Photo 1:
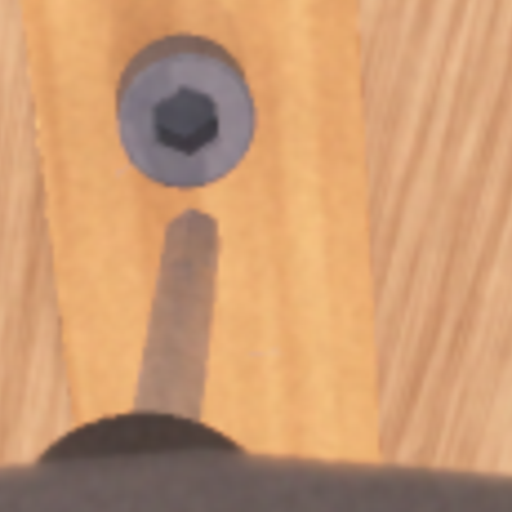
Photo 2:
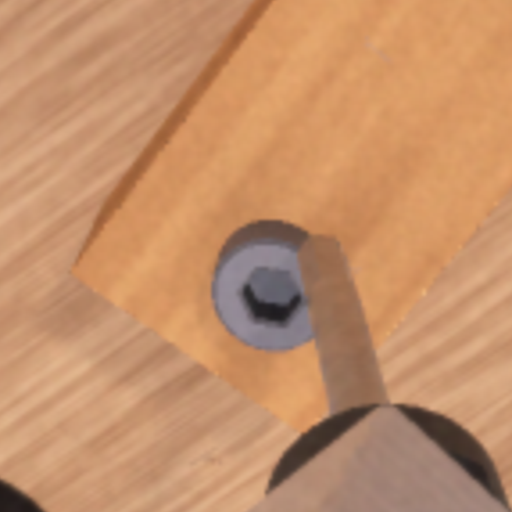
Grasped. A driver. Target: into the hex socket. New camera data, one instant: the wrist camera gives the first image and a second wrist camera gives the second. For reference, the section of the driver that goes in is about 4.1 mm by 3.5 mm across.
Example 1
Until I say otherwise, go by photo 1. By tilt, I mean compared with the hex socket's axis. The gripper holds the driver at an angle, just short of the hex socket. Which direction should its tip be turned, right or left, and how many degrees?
Left, 7 degrees

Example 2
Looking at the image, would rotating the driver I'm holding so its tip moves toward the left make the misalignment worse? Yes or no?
No

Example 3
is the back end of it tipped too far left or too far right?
left

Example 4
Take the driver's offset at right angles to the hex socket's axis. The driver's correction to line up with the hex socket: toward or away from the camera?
Toward

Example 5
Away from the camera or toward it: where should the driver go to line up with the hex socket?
Toward it

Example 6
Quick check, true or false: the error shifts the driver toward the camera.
False
